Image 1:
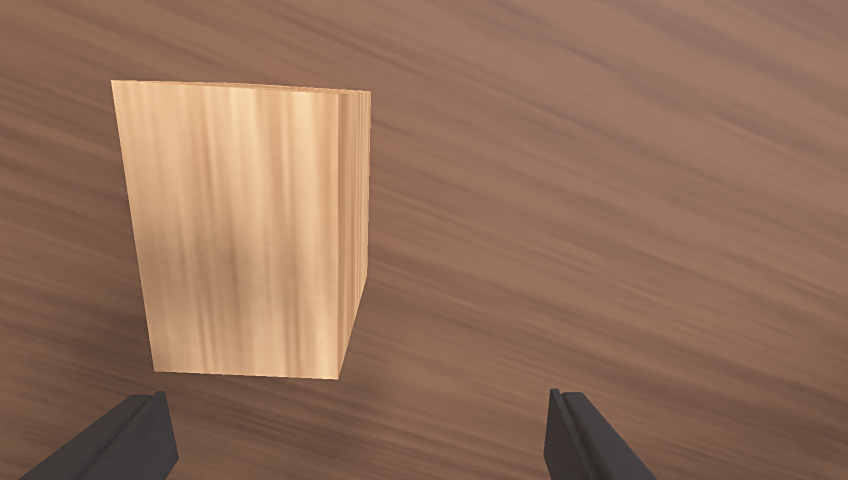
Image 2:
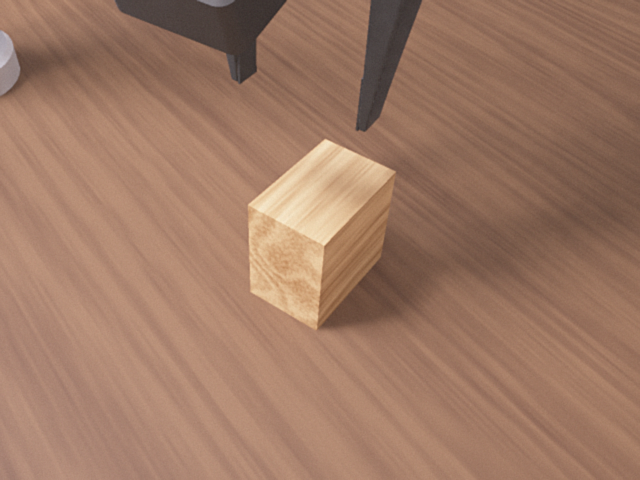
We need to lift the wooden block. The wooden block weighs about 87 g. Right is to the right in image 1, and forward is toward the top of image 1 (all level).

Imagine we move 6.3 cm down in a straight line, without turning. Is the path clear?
No
